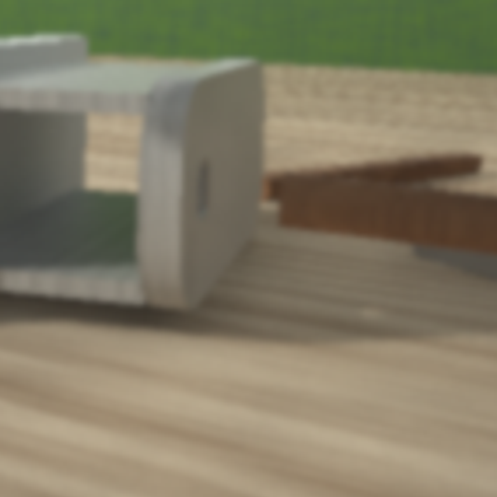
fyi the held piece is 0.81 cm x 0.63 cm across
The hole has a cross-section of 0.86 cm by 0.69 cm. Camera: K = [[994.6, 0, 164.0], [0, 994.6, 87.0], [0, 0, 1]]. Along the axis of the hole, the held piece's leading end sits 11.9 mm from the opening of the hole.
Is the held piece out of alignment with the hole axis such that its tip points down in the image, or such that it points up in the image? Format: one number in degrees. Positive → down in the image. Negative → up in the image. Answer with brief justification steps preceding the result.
Tip at (282, 199)
20 mm back along its center line: (426, 216)
If it were straight, that would be at (426, 209)
The difference has a component of 7.3 px down in the image
At about 7.27 px/mm, that's 7.3 / 7.27 = 1.0 mm
Its tail end leans asin(1.0 / 20) = 3° that way, so its tip points up in the image
Answer: -3
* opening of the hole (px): (203, 188)
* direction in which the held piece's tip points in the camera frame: [-0.97, -0.09, 0.24]
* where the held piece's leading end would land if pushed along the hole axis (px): (201, 193)
